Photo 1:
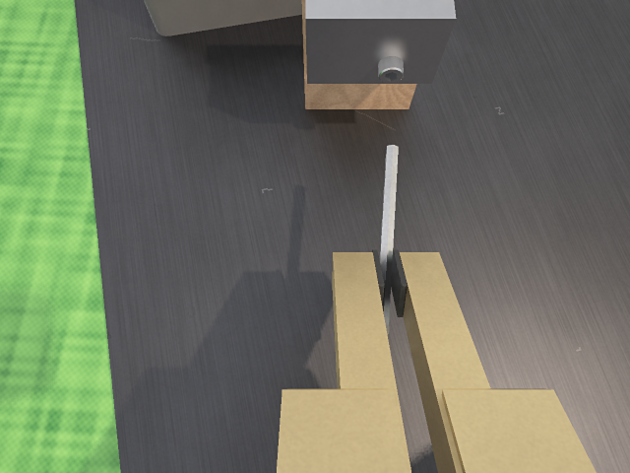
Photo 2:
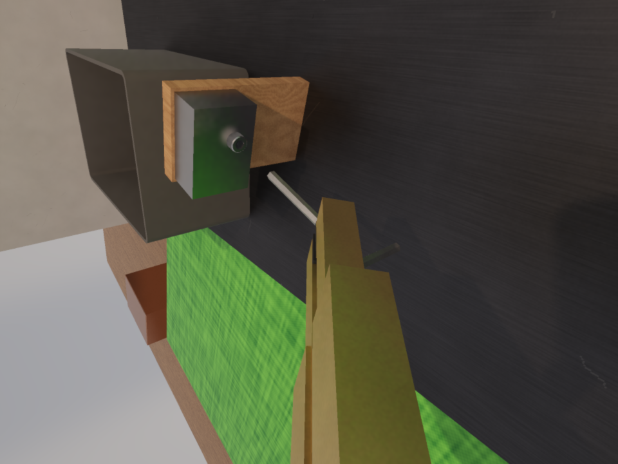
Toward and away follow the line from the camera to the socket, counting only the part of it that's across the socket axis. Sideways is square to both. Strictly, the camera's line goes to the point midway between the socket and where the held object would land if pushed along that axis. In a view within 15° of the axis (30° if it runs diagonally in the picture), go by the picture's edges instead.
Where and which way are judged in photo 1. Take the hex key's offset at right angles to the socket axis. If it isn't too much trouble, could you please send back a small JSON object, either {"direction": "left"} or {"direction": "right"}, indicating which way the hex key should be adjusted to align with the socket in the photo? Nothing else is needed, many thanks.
{"direction": "right"}

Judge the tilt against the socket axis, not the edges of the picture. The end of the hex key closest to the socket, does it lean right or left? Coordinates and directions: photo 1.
It leans right.

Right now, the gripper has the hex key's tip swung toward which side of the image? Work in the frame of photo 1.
Right

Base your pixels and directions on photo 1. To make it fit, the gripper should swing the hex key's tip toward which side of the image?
Left
